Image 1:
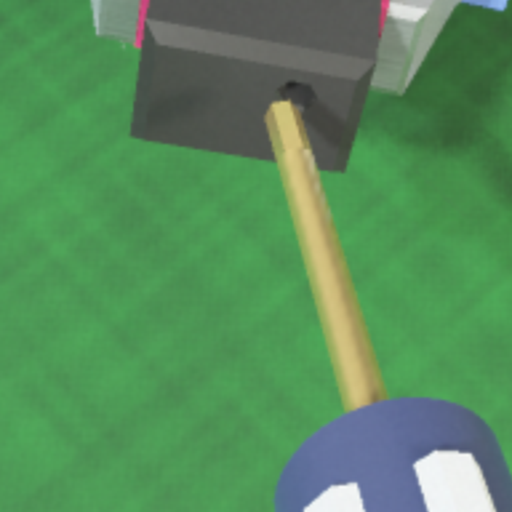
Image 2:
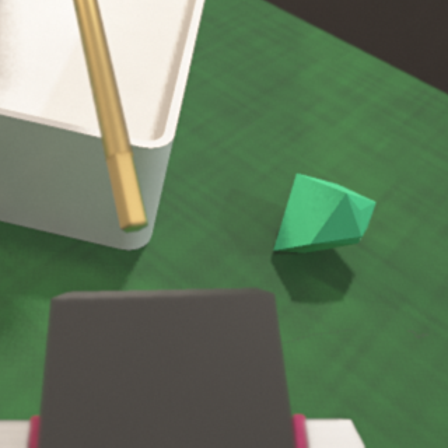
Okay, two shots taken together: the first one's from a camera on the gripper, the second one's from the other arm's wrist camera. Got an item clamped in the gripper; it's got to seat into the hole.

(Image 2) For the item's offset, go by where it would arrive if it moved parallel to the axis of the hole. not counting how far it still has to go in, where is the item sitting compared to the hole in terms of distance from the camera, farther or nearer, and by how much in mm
nearer, 5.4 mm
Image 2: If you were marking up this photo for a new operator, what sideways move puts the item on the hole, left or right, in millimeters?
Left, 1.5 mm
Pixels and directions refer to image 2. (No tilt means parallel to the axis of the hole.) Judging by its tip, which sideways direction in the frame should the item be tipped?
Left
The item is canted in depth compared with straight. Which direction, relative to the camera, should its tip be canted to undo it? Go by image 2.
Toward the camera
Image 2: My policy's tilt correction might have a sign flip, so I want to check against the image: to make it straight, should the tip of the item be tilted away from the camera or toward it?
The tip should be tilted toward the camera.
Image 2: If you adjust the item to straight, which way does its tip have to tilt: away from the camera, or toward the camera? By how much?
Toward the camera, 16 degrees
